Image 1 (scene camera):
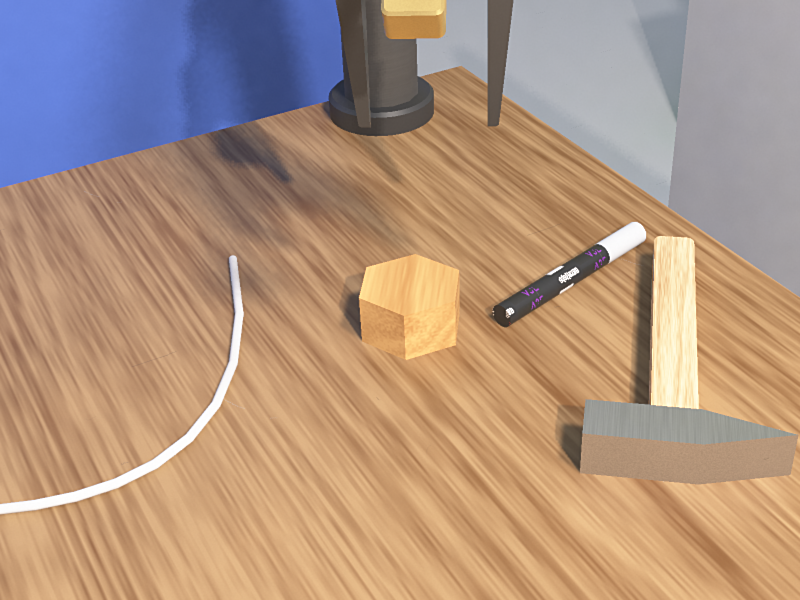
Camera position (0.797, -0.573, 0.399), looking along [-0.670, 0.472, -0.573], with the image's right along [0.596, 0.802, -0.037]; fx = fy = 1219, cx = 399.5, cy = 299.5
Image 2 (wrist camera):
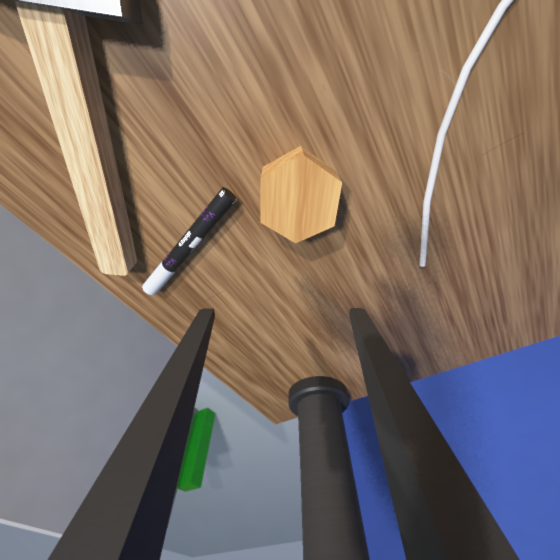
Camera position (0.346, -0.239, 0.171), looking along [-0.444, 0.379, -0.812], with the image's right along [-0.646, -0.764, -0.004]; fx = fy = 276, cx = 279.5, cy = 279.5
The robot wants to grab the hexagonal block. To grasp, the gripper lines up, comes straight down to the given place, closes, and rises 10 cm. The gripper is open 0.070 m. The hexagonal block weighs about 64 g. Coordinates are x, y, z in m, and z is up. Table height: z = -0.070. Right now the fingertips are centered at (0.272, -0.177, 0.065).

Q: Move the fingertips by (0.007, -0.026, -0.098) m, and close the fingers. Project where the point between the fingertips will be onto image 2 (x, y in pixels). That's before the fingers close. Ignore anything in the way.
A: (301, 202)

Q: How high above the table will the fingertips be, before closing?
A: 0.038 m

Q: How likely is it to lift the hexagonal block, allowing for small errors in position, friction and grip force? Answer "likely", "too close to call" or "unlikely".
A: unlikely
